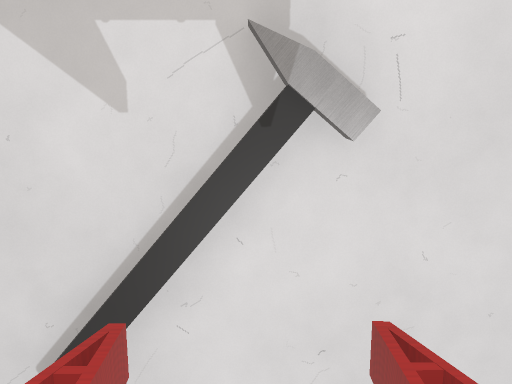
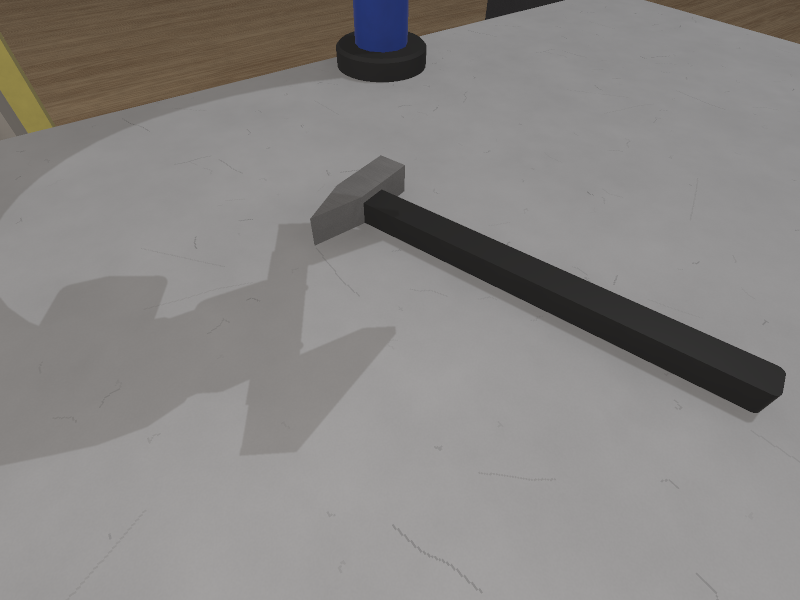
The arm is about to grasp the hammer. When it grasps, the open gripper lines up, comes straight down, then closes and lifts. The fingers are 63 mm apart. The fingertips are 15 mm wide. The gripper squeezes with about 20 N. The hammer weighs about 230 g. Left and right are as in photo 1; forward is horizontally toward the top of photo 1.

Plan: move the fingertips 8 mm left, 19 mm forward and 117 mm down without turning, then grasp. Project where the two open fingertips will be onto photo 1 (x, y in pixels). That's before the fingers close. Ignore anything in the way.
[170, 191] and [295, 190]

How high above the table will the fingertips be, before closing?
24 mm

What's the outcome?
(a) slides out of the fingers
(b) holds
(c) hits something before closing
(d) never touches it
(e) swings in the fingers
d
